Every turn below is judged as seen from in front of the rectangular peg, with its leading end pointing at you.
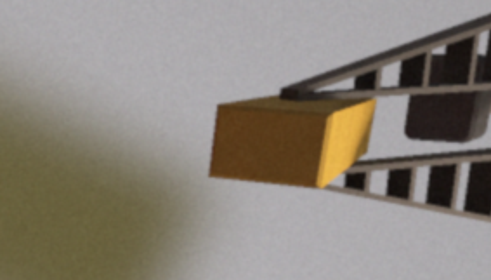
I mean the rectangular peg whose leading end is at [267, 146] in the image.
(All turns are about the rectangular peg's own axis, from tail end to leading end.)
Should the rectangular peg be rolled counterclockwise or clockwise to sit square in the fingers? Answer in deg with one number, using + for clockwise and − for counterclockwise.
-4
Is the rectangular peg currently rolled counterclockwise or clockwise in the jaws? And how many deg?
Clockwise, 4°
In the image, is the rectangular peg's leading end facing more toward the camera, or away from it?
Toward
